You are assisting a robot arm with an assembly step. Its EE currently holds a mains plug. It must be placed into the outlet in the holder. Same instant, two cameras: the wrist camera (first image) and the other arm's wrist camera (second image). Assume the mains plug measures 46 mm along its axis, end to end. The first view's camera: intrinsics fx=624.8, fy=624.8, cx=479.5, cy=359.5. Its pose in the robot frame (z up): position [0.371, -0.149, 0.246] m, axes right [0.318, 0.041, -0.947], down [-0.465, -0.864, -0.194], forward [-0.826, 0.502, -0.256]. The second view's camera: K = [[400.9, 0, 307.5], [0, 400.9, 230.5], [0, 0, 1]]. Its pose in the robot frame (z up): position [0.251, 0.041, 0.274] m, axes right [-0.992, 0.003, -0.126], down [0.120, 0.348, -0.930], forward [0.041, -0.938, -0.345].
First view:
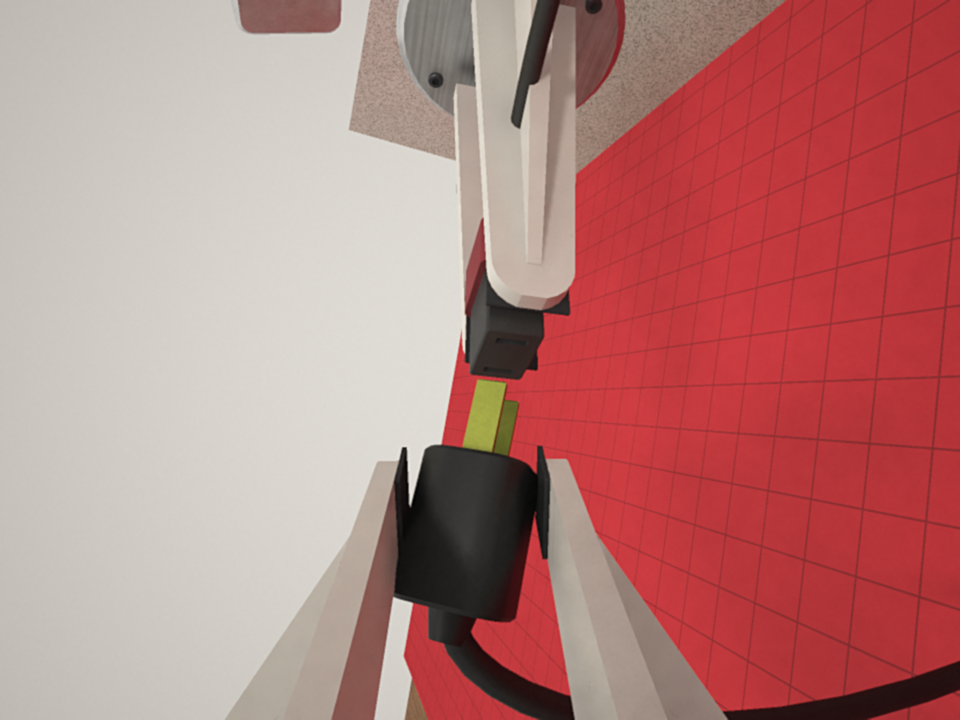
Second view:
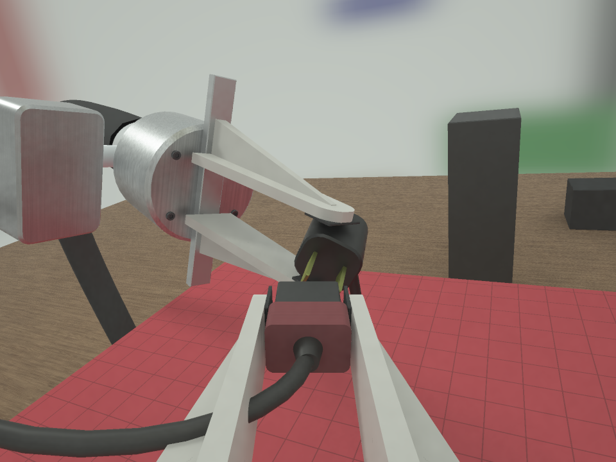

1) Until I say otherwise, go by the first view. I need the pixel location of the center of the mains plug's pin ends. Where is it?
(499, 390)
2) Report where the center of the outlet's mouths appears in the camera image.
(504, 357)
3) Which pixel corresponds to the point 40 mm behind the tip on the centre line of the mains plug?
(459, 579)
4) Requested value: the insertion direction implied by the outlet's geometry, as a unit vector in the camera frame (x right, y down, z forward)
[0.02, -0.87, 0.50]
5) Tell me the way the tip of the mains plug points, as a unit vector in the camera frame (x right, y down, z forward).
[0.21, -0.92, 0.33]
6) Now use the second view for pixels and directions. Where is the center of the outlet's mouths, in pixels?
(307, 297)
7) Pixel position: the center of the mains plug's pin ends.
(319, 288)
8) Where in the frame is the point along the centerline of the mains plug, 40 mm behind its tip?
(336, 235)
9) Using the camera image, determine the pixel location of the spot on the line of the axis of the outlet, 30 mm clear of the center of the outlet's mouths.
(307, 262)
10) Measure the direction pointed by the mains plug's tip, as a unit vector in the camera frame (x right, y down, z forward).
[-0.21, 0.46, -0.86]
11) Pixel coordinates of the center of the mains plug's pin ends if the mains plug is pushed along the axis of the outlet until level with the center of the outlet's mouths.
(320, 297)
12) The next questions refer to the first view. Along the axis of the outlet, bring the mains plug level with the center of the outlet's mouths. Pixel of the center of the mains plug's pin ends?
(499, 366)
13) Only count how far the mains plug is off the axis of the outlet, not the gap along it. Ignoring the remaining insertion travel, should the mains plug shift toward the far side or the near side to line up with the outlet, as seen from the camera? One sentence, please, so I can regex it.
It should shift toward the near side.
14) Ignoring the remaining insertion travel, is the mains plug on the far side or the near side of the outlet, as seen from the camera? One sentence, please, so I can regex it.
It is on the far side.
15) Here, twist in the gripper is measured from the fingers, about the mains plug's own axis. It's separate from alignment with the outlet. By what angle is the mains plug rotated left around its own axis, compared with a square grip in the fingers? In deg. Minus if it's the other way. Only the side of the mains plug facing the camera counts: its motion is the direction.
16
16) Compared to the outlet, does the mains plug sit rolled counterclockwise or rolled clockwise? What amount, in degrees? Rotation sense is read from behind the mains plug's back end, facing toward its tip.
Counterclockwise, 25°
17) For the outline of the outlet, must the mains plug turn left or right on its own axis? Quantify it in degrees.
Right, 25°
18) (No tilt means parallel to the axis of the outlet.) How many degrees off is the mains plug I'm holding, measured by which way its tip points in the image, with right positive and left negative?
12°
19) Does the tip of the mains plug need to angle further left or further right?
Further left
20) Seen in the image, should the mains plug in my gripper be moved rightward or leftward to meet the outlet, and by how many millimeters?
Rightward, 1 mm
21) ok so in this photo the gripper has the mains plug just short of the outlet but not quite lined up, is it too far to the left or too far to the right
too far to the left
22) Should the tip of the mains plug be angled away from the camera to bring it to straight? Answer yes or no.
yes
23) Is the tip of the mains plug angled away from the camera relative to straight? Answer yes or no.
no
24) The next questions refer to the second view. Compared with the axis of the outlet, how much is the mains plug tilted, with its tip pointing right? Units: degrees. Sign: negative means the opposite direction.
-12
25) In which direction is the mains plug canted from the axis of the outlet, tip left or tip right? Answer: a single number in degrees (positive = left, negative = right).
12
